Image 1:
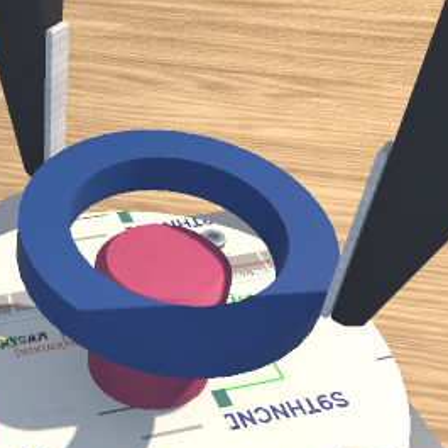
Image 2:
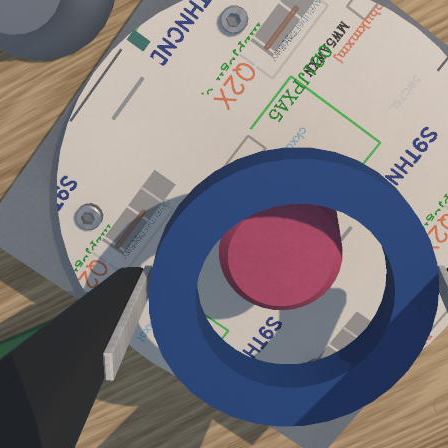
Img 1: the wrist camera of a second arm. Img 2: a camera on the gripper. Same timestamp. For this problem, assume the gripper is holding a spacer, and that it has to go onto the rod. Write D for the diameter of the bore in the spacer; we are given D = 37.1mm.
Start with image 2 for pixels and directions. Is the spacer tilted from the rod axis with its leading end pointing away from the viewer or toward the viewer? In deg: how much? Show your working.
Leading end at (293, 279)
10 mm back along its center line: (297, 305)
If it were straight, that would be at (292, 304)
The difference has a component of 0.3 px away from the viewer
At about 5.06 px/mm, that's 0.3 / 5.06 = 0.1 mm
Its rear end leans asin(0.1 / 10) = 1° that way, so its leading end points toward the viewer
Answer: Toward, 1 degree

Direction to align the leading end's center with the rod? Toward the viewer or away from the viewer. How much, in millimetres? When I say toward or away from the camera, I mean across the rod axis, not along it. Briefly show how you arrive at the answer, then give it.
Image 2: leading end at (293, 279), rod at (280, 257)
Image 1: leading end at (169, 258), rod at (164, 259)
Let g be the gap along the axis, d the offset away from image 2's camera, and s the offset to the right in image 2
s ≈ 2.6 mm
In image 2 it looks 4.0 mm out along the axis: 0.42 g + 0.91 d - 0.02 s = 4.0
In image 1 it looks 0.3 mm out along the axis: 0.77 g - 0.56 d - 0.3 s = 0.3
Solving: g = 3.5 mm, d = 2.8 mm
Answer: Toward, 2.8 mm
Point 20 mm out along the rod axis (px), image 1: (179, 164)
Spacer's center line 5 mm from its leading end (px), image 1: (175, 236)
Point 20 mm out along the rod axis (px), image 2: (278, 308)
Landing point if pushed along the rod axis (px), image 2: (293, 271)
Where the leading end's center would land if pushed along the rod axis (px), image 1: (167, 273)

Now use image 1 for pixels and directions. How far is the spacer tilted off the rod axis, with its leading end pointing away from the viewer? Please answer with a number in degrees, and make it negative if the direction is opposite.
3

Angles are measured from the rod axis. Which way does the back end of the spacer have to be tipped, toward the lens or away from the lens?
Away from the lens
